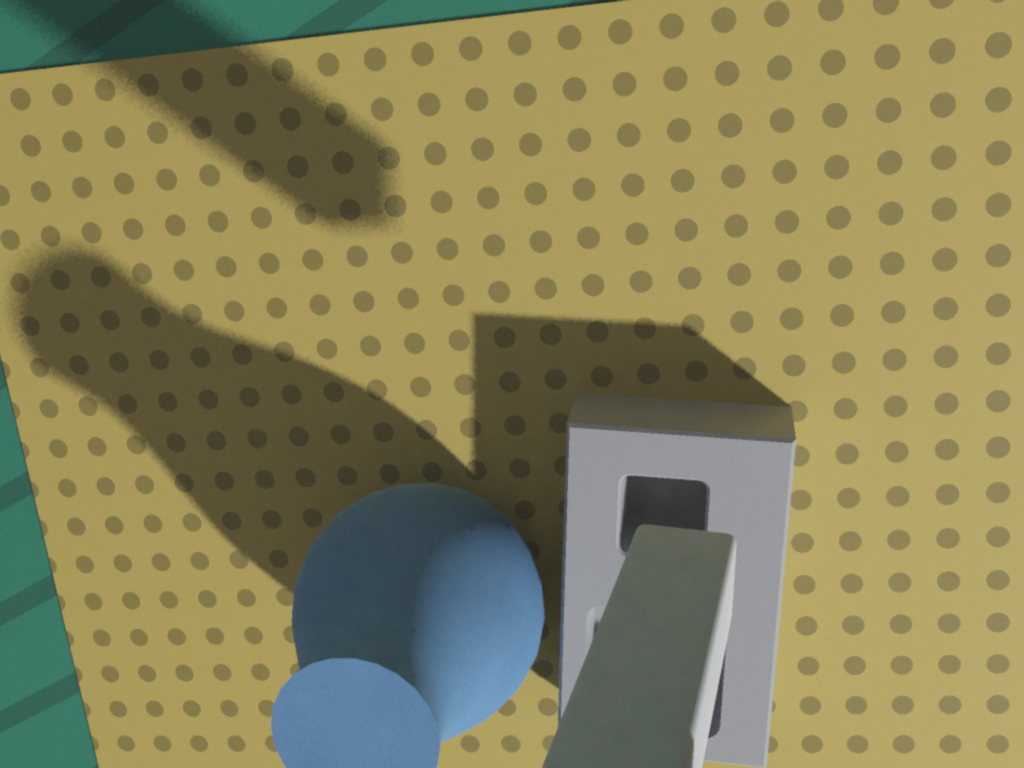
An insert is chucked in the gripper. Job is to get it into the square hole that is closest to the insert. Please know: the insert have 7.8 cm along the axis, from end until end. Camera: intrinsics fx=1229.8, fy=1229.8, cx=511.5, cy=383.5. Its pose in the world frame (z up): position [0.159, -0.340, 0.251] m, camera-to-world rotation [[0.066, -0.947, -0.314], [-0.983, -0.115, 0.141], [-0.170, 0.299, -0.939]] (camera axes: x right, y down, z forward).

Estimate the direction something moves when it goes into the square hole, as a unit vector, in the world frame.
[0.00, 0.00, -1.00]

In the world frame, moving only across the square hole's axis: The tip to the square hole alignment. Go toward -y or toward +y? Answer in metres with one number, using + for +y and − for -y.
0.0050

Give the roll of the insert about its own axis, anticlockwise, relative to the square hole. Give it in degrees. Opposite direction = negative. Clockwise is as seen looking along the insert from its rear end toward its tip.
0

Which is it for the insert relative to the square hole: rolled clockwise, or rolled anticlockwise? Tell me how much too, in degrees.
0 degrees

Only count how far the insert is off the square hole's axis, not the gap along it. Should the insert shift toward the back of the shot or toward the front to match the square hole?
Toward the back

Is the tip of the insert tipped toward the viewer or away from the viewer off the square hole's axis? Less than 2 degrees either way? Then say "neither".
neither

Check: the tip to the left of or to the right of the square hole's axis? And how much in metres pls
0.0050 m right

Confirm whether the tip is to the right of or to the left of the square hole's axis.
Right

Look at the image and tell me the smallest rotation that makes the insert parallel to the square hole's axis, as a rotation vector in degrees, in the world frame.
[5, 1, 0]

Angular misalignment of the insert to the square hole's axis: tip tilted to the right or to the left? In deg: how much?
5 degrees right

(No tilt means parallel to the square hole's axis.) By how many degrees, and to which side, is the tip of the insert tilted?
5° to the right
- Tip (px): [683, 574]
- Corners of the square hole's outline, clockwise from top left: [621, 475], [707, 482], [702, 560], [618, 553]
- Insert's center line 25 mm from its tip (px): [662, 649]
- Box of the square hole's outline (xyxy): [618, 475, 707, 560]
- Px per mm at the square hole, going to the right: 5.0
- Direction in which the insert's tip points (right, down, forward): [0.26, -0.31, 0.92]
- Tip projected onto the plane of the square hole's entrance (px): [691, 481]
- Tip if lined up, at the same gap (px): [648, 616]
